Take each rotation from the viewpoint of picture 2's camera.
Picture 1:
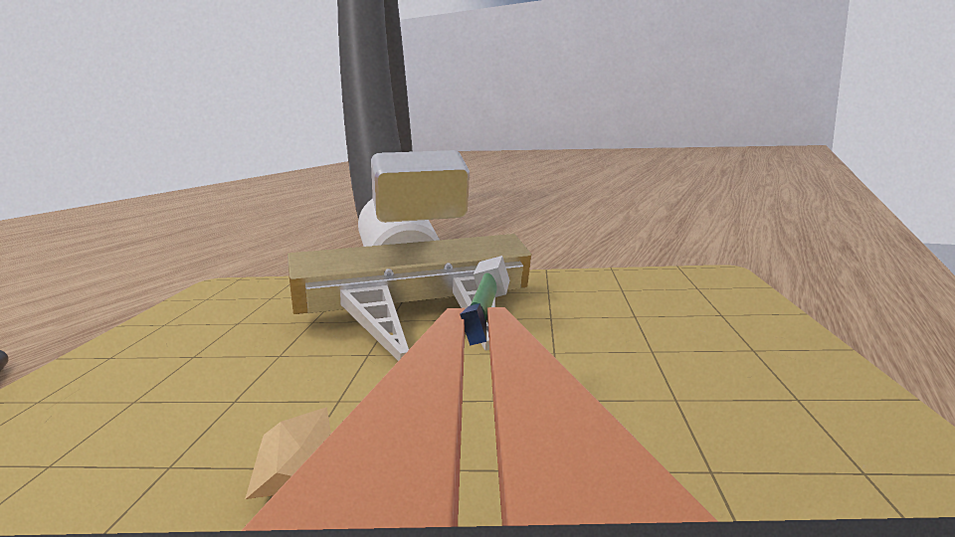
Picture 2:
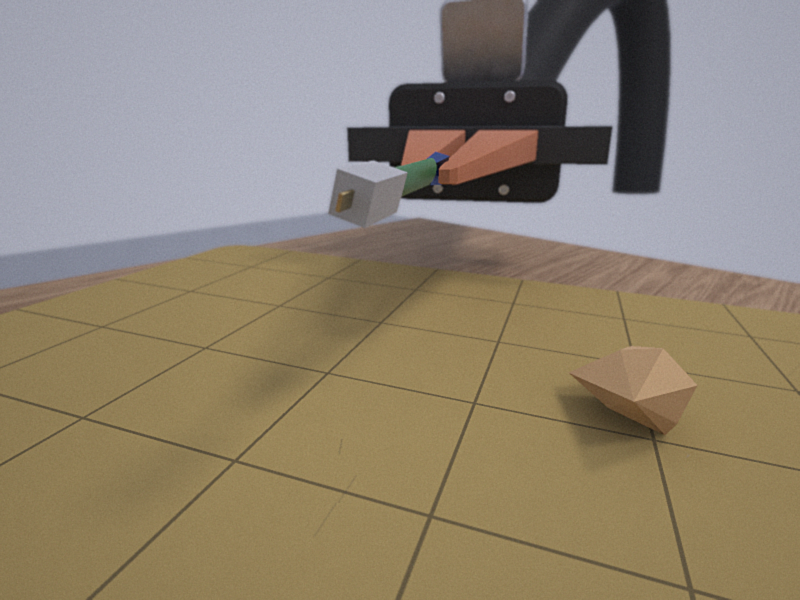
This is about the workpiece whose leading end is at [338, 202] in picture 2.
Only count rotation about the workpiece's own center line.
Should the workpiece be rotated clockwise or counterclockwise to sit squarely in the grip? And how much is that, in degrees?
Counterclockwise, 16°

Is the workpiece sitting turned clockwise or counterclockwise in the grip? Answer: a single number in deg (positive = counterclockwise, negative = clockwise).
-16
